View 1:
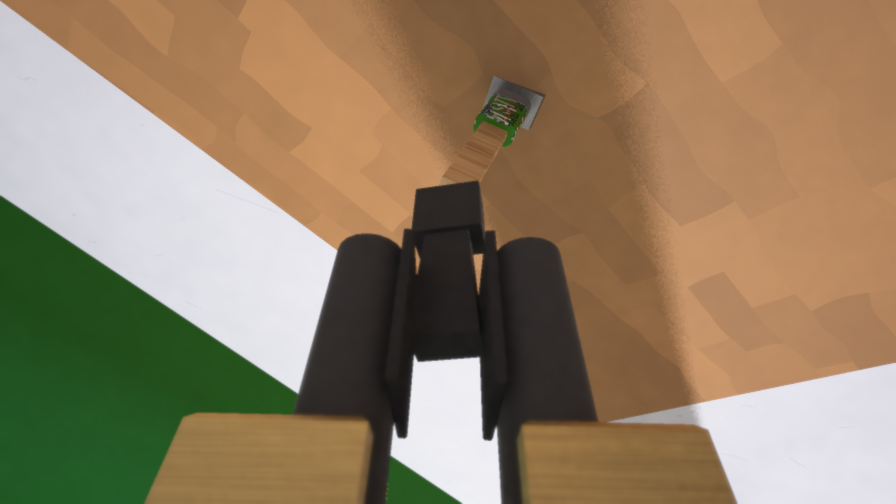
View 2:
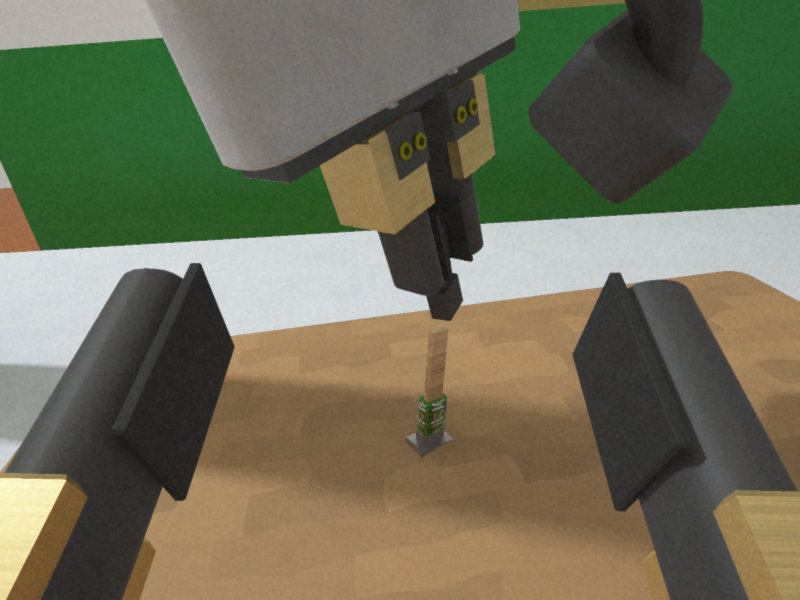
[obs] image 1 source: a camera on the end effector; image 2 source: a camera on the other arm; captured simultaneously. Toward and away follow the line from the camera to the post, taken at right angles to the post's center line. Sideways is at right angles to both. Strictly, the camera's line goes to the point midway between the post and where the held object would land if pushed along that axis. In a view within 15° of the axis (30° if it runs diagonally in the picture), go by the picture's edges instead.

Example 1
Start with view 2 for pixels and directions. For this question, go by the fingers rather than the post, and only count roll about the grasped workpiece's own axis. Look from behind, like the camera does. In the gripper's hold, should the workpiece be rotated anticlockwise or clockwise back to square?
It should be rotated clockwise by 11 degrees.
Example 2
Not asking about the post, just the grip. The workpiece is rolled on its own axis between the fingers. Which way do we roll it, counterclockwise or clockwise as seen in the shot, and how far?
Clockwise, 11°
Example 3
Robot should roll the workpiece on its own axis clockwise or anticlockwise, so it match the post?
clockwise
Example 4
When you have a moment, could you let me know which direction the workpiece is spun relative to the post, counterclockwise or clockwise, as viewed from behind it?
Counterclockwise
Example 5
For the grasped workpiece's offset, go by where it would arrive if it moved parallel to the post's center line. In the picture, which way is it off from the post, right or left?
right
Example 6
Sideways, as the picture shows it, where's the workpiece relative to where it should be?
Too far right
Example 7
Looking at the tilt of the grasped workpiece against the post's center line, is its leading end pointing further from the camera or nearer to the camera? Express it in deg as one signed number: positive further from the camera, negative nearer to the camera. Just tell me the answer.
14
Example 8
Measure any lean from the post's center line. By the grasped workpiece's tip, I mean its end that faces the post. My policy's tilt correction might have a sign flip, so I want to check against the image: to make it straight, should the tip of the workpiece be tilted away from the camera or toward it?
The tip should be tilted toward the camera.
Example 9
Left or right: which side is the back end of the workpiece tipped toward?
Left
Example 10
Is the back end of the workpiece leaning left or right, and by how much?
Left, 15°
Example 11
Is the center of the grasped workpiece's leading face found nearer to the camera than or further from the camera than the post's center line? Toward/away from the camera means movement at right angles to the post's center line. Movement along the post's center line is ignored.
nearer
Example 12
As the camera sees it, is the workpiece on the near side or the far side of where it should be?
the near side
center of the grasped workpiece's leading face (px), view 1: (450, 199)
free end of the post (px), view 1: (455, 188)
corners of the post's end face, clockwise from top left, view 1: (441, 176), (473, 190), (469, 200), (438, 186)
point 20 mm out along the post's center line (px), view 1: (429, 228)
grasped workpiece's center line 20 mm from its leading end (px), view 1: (448, 256)
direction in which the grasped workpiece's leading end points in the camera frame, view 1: [0.02, -0.73, 0.68]
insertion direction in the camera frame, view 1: [0.35, -0.62, 0.70]
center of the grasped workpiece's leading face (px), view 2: (447, 309)
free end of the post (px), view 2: (438, 330)
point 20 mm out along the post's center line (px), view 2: (441, 292)
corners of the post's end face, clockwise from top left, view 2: (428, 330), (444, 326), (449, 329), (433, 334)
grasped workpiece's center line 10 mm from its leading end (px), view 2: (443, 292)
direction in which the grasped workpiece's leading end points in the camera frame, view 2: [0.24, 0.80, 0.56]
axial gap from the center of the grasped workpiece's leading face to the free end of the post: 14.5 mm
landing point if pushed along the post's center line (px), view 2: (445, 336)
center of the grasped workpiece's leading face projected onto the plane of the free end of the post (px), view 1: (468, 171)
